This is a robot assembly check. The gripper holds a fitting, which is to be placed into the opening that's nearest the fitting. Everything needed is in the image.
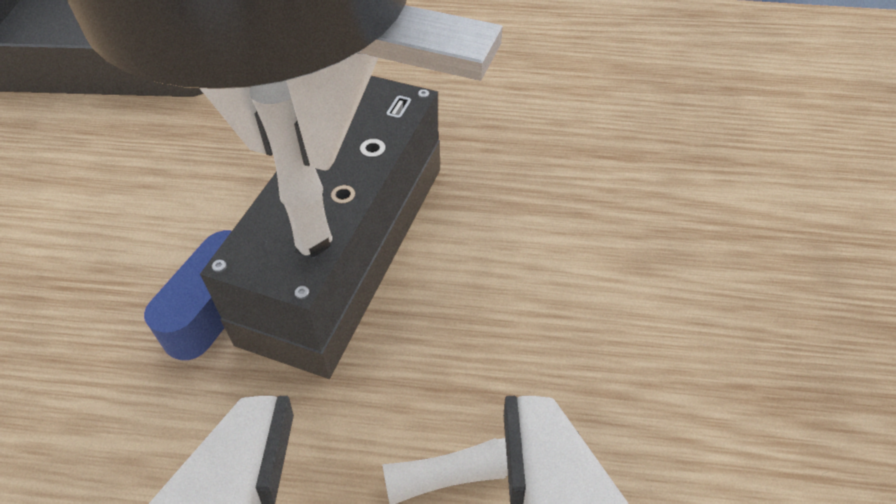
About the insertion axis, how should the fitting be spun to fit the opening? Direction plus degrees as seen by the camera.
CCW 30°

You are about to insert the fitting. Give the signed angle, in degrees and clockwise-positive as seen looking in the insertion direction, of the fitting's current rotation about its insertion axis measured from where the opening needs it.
+30°

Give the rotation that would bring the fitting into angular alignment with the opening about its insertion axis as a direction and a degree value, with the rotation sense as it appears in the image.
anticlockwise 30 deg

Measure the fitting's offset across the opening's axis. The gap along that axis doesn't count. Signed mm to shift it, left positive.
2 mm

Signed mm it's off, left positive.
-2 mm

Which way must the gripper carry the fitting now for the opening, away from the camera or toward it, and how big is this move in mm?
Away from the camera, 4 mm.

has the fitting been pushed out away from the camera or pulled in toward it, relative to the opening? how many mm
pulled in toward the camera, 4 mm

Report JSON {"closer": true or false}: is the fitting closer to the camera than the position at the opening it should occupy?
{"closer": true}

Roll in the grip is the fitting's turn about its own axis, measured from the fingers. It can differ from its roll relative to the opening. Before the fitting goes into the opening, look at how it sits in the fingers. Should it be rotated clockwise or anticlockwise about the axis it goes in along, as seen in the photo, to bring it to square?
It should be rotated anticlockwise.

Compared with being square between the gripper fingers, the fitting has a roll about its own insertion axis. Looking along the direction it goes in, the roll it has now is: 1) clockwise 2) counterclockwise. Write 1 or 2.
1

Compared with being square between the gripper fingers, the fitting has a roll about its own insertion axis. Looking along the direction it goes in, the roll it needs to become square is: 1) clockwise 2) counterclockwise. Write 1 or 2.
2
